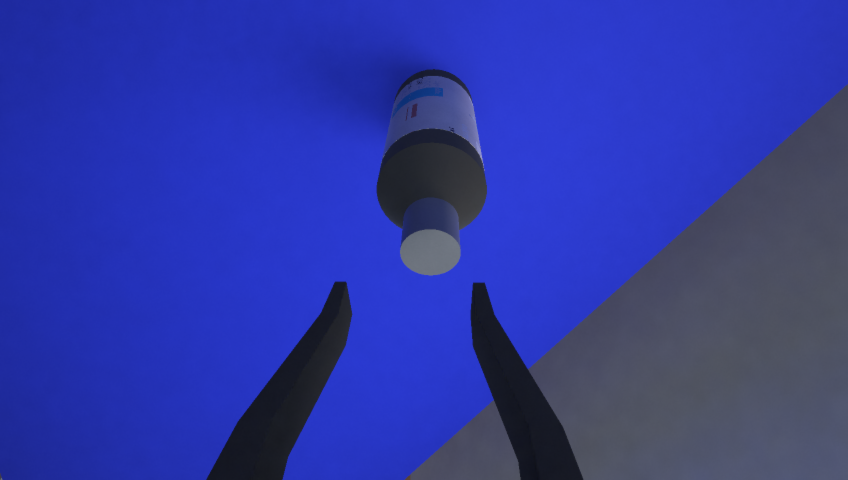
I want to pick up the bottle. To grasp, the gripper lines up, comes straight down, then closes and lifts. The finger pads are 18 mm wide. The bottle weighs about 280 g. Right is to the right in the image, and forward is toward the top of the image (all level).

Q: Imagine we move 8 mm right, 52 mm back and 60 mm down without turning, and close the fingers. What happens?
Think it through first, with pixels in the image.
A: Open fingertips: (390, 284) and (472, 285)
Their height above the table: 146 mm
Way in: clear.
Between the pads: nothing. They close 21 mm to the side of it.
Answer: The fingers miss it, and close on air.

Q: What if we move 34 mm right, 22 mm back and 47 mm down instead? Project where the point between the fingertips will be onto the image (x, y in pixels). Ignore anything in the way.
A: (483, 261)

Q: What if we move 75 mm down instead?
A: (417, 193)

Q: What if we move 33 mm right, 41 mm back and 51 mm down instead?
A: (477, 282)

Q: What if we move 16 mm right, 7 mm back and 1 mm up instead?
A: (452, 313)
